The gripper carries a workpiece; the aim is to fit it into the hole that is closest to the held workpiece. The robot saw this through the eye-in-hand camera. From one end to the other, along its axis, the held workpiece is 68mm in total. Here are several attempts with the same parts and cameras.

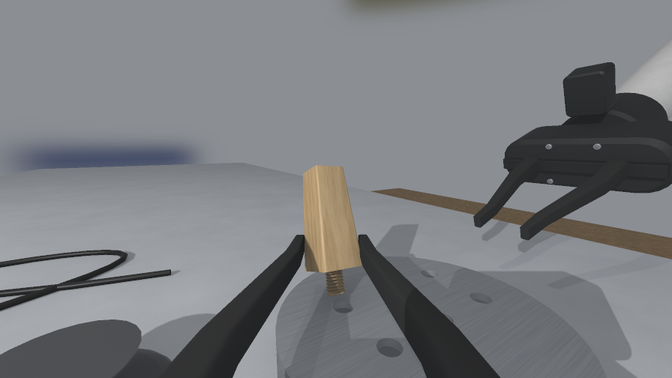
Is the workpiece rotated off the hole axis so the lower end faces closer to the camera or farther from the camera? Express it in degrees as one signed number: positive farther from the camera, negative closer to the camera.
-20

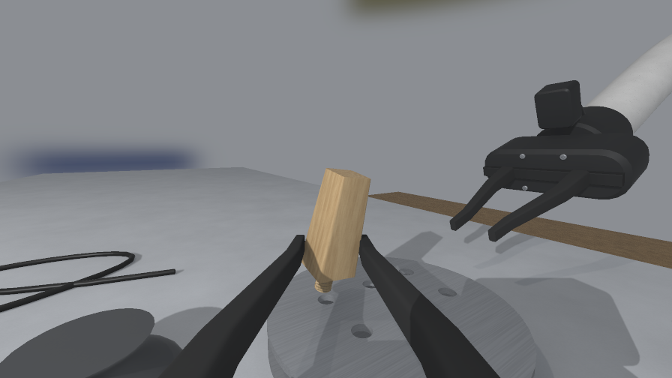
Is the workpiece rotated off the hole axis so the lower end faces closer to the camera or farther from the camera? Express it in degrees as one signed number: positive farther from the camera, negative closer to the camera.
6

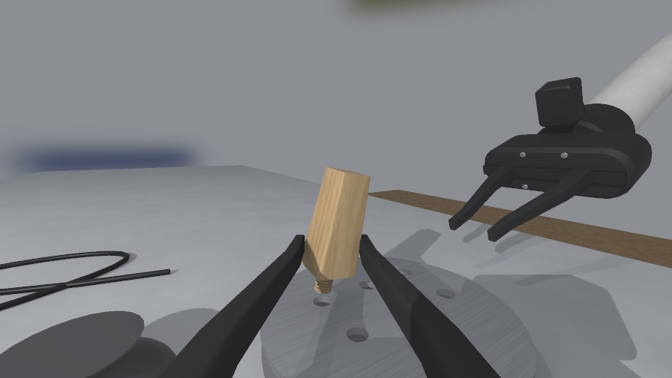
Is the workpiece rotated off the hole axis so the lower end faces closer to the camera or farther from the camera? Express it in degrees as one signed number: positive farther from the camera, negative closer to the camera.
0

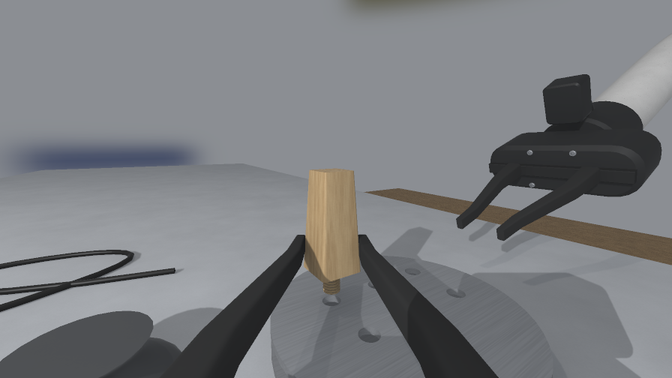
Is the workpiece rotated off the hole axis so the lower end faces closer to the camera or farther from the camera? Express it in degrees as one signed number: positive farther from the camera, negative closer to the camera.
0

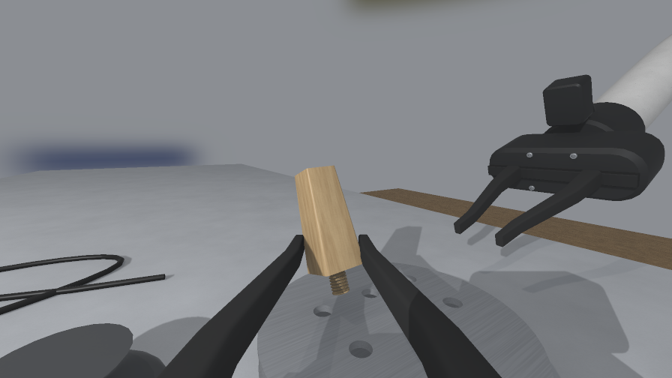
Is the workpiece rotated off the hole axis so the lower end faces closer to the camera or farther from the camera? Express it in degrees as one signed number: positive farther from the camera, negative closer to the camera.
-15
